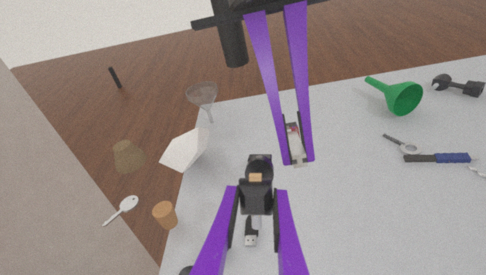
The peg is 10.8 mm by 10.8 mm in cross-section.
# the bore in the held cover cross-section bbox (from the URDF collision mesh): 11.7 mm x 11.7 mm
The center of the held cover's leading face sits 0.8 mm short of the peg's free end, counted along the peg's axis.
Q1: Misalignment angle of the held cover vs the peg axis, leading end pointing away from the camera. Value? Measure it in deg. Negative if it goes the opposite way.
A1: 2
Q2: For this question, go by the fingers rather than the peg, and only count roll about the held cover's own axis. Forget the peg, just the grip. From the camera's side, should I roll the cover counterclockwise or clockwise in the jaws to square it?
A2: clockwise
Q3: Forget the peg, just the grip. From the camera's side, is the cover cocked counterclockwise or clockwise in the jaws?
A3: counterclockwise
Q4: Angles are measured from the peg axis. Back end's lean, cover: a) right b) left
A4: b
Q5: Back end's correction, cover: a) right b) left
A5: a
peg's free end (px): (299, 161)
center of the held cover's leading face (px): (260, 164)
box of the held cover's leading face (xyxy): [248, 153, 272, 175]
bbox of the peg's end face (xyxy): [291, 153, 307, 168]
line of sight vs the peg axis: 23°
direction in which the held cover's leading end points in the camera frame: [0.12, -0.26, 0.96]
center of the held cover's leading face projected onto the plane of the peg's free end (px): (260, 164)
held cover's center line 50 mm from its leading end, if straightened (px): (259, 196)
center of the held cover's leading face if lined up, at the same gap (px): (299, 161)
